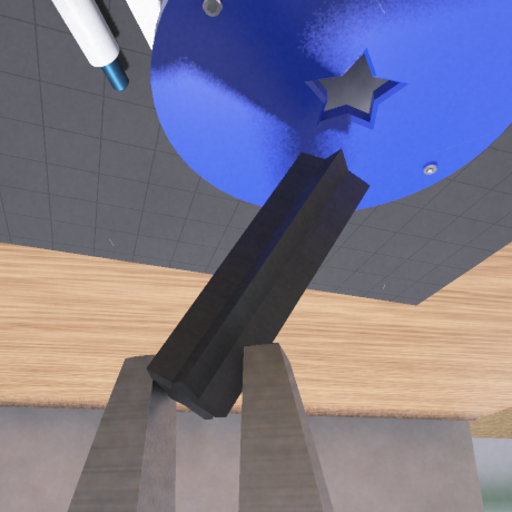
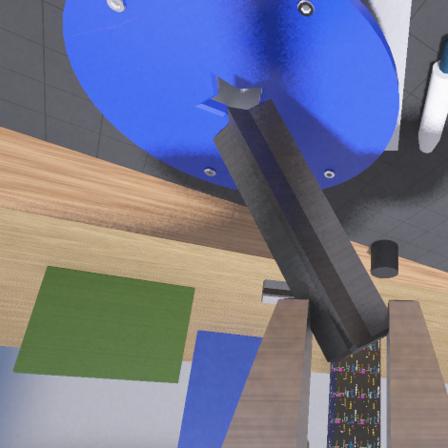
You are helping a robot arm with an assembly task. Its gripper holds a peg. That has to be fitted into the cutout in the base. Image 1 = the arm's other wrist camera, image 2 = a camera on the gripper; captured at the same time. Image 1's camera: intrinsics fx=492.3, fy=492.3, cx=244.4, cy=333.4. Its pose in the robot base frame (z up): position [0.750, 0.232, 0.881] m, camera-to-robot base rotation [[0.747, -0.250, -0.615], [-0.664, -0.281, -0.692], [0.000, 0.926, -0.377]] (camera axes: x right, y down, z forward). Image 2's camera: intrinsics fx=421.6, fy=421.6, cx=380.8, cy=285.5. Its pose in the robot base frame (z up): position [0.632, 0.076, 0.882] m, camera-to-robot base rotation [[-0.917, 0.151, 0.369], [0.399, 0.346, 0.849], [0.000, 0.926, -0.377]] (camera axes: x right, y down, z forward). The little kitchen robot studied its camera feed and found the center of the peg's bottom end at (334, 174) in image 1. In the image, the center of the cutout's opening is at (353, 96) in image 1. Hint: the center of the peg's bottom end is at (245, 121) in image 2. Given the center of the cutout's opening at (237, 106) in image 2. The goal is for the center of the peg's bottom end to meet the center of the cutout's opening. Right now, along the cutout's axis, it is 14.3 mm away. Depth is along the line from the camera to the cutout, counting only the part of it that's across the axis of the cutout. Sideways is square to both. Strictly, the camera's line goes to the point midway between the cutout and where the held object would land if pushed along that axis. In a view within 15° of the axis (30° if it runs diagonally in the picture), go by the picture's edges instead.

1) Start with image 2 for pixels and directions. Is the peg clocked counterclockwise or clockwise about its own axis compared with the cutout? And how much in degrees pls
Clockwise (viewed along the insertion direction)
clockwise, 1°
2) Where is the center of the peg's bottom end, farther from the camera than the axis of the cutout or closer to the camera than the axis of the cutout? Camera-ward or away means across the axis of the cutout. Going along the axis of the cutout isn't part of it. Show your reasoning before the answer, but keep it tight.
Image 2: tip at (245, 121), cutout at (237, 106)
Image 1: tip at (334, 174), cutout at (353, 96)
Let g be the gap along the axis, d the offset away from image 2's camera, and s the offset to the right in image 2
s ≈ 2.7 mm
In image 2 it looks 3.0 mm out along the axis: 0.74 g + 0.68 d - 0.01 s = 3.0
In image 1 it looks 16.6 mm out along the axis: 0.69 g - 0.68 d - 0.27 s = 16.6
Solving: g = 14.2 mm, d = -11.0 mm
Final answer: closer
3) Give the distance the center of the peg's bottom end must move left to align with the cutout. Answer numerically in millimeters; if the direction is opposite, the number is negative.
2.7
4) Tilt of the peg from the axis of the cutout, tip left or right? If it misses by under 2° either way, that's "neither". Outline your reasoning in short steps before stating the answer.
Tip at (245, 121)
50 mm back along its center line: (331, 281)
If it were straight, that would be at (218, 295)
The difference has a component of 110.0 px right
At about 4.29 px/mm, that's 110.0 / 4.29 = 25.6 mm
Its rear end leans asin(25.6 / 50) = 31° that way, so its tip points left
Final answer: left
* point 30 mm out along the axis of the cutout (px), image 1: (364, 198)
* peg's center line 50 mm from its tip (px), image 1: (230, 330)
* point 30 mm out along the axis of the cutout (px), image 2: (223, 190)
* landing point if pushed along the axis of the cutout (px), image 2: (251, 82)
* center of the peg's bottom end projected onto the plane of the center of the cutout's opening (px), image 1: (331, 130)
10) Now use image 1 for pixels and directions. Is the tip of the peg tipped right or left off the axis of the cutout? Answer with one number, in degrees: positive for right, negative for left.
29
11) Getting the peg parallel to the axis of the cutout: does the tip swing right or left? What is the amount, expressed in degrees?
left, 29°
